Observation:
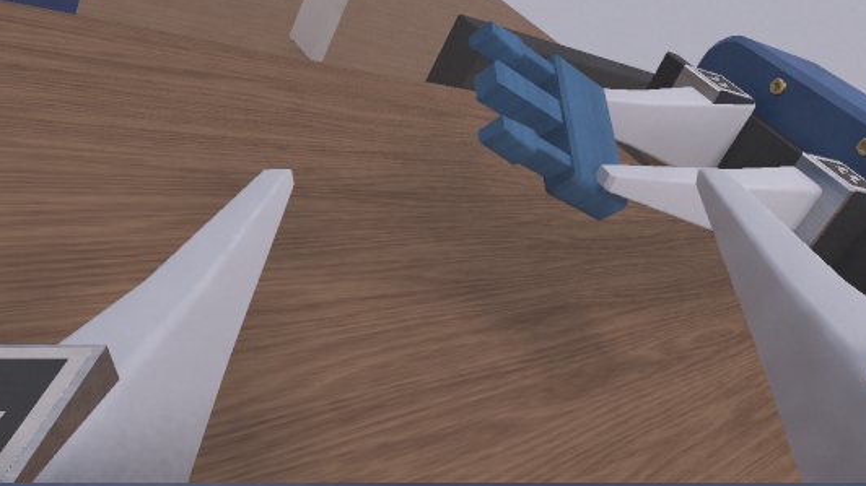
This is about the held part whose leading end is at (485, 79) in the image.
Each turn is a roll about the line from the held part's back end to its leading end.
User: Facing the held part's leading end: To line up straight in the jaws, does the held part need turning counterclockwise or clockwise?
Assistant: counterclockwise
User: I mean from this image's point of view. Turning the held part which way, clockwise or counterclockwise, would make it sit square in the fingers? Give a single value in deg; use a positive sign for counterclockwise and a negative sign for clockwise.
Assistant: 26.2
